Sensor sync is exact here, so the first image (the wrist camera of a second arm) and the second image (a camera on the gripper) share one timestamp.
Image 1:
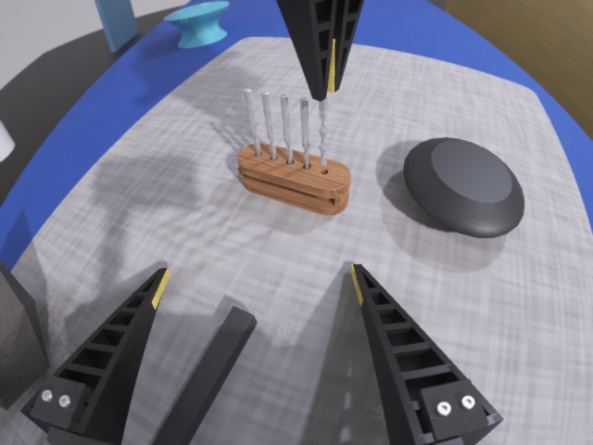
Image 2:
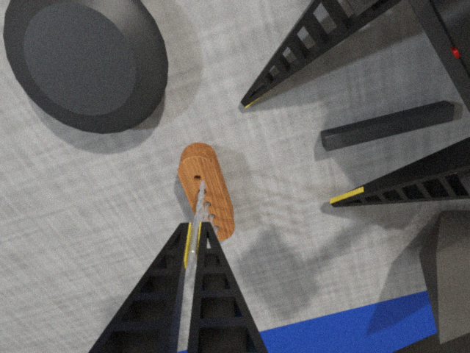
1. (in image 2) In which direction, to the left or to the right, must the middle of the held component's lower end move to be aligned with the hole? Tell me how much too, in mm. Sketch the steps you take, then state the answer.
Leading end at [203, 183], hole at [197, 178]
Gap along the axis ≈ 9.1 mm
Pushed straight in, it lands at [204, 175]
Its miss has a component of 6.5 px to the right
Scale that way ≈ 1.68 px/mm
Offset = 6.5 / 1.68 = 3.9 mm
So: 3.9 mm left
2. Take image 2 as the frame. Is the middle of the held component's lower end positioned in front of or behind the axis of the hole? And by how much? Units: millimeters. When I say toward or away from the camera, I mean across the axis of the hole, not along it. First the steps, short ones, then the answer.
Image 2: leading end at [203, 183], hole at [197, 178]
Image 1: leading end at [322, 164], hole at [324, 171]
Let g be the gap along the axis, d the offset away from image 2's camera, and s the offset to the right in image 2
s ≈ 3.8 mm
In image 2 it looks 2.2 mm out along the axis: 0.51 g + 0.86 d - 0.02 s = 2.2
In image 1 it looks 3.5 mm out along the axis: 0.73 g + 0.47 d - 0.49 s = 3.5
Solving: g = 9.1 mm, d = -2.8 mm
So: 2.8 mm in front
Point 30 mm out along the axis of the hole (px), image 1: [324, 123]
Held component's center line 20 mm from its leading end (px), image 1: [323, 129]
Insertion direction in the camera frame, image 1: [0.05, 0.61, 0.79]
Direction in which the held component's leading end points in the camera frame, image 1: [0.05, 0.65, 0.76]
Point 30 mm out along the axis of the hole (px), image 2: [193, 207]
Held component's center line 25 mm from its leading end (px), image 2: [199, 210]
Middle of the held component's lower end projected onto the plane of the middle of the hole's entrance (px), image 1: [322, 177]
